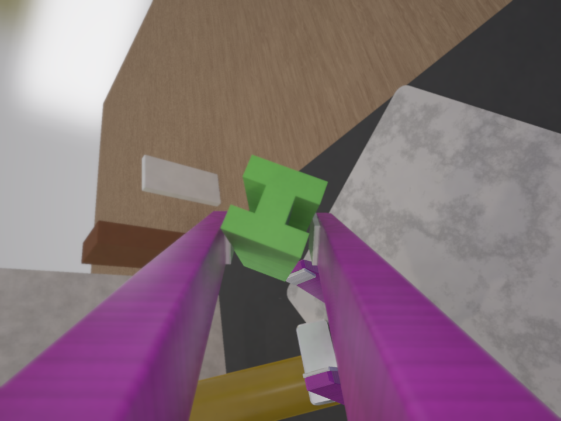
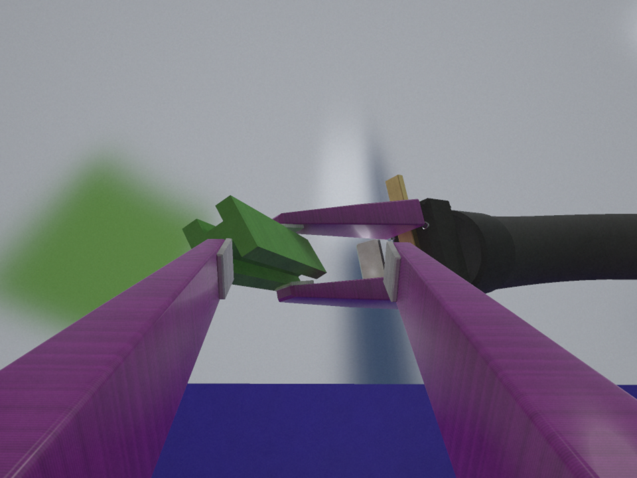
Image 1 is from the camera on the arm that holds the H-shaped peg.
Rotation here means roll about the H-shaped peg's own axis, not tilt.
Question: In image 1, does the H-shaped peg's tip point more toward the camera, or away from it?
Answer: Away

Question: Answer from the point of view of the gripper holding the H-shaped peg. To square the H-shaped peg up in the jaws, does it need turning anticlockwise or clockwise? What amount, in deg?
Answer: Anticlockwise, 19.7 deg

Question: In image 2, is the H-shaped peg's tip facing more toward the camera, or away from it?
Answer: Toward

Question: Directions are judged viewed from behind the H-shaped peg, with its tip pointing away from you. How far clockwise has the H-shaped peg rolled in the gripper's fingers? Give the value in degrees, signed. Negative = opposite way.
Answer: +19.7

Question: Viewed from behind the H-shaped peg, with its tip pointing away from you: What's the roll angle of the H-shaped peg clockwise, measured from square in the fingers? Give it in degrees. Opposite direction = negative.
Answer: +19.7

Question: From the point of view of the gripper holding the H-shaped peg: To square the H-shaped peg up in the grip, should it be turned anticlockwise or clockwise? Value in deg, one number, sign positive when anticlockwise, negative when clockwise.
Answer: +19.7
